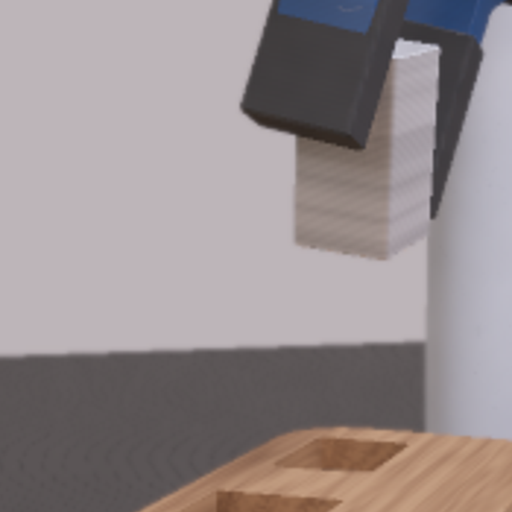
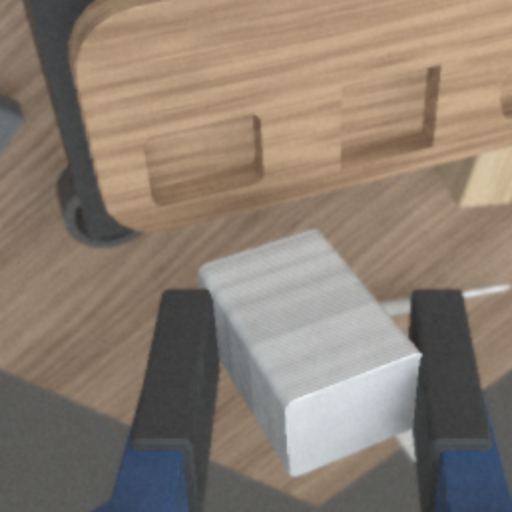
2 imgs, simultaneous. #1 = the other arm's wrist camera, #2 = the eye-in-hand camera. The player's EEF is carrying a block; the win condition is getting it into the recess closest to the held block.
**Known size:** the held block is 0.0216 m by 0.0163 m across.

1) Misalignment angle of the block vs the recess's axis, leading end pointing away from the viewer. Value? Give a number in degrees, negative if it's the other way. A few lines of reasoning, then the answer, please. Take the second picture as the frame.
If it were straight, the block would be seen about 49° from end-on
It's seen about 46° from end-on
Its back end leans 49 - 46 = 3° toward the viewer, so its leading end points away from the viewer
Answer: 3

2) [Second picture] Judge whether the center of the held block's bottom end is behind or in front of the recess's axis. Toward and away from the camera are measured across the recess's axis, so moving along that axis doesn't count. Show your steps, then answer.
The second picture: leading end at [262, 284], recess at [205, 161]
The first picture: leading end at [363, 239], recess at [343, 454]
Let g be the gap along the axis, d the offset away from the second picture's camera, and s the offset to the right in the second picture
s ≈ 0.4 mm
In the second picture it looks 22.0 mm out along the axis: 0.66 g + 0.75 d = 22.0
In the first picture it looks 36.4 mm out along the axis: 0.97 g + 0.03 d - 0.24 s = 36.4
Solving: g = 37.7 mm, d = -3.9 mm
Answer: in front

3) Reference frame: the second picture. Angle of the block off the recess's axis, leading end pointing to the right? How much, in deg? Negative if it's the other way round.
-8
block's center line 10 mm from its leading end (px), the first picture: [365, 181]
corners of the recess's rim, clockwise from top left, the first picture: [269, 466], [319, 436], [412, 443], [369, 474]
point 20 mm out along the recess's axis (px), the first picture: [341, 342]
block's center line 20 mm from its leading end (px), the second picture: [317, 361]
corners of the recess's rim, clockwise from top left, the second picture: [141, 138], [260, 112], [264, 181], [153, 208]
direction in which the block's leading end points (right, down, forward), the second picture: [-0.45, -0.57, 0.68]
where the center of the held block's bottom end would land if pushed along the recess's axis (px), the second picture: [202, 146]
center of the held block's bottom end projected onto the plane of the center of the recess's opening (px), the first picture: [365, 455]

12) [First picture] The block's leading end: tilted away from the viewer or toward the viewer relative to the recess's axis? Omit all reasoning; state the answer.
away

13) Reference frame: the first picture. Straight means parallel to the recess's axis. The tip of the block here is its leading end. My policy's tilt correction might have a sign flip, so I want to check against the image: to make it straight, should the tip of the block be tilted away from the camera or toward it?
The tip should be tilted toward the camera.
